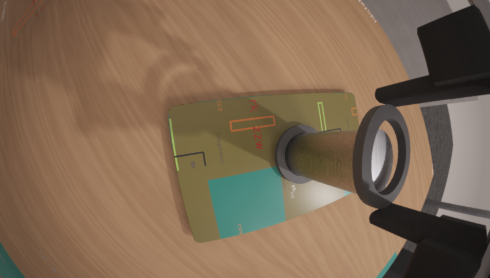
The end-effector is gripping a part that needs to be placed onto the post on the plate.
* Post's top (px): (378, 163)
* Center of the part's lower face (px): (382, 156)
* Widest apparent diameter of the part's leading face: 100 px
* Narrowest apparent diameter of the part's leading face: 50 px
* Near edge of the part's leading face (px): (352, 152)
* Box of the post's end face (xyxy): [359, 128, 393, 198]
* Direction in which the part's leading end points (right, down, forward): [-0.22, 0.00, 0.98]
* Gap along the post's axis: 2 mm
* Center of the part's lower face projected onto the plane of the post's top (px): (378, 156)
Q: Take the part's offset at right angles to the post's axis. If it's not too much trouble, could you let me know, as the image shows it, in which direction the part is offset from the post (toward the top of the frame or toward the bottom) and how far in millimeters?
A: Toward the top of the frame, 3 mm
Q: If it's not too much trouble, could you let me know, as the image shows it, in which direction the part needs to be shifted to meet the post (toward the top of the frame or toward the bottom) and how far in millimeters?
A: Toward the bottom of the frame, 3 mm
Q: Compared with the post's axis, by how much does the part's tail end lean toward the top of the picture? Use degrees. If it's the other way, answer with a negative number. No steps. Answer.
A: -1
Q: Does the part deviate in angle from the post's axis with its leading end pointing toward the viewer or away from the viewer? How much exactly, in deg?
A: Away, 2°
